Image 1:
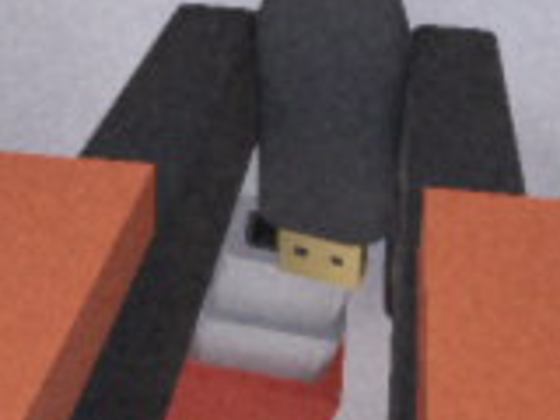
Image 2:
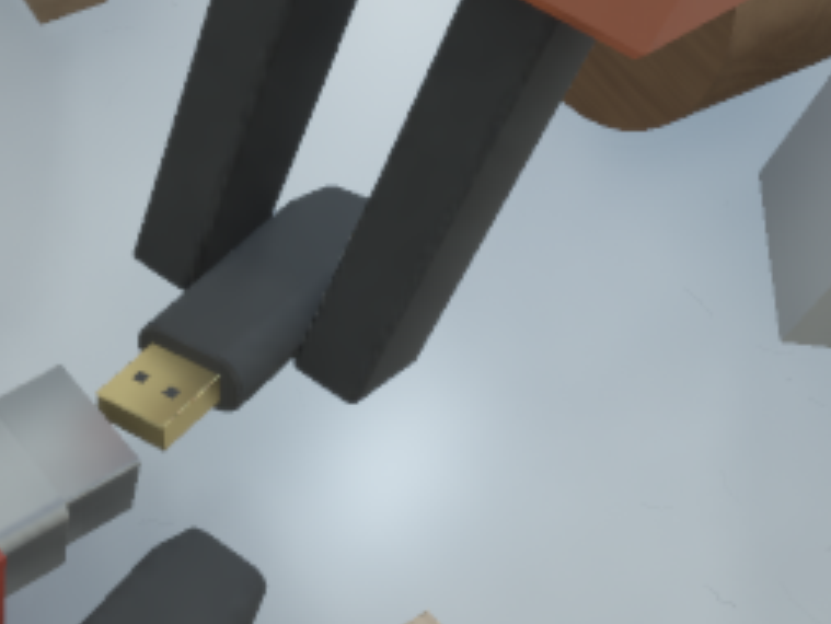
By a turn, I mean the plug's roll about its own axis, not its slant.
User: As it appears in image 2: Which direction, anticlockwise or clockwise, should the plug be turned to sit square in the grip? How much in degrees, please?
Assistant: Clockwise, 12 degrees
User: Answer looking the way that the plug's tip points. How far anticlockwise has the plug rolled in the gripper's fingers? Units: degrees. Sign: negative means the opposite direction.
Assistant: -12
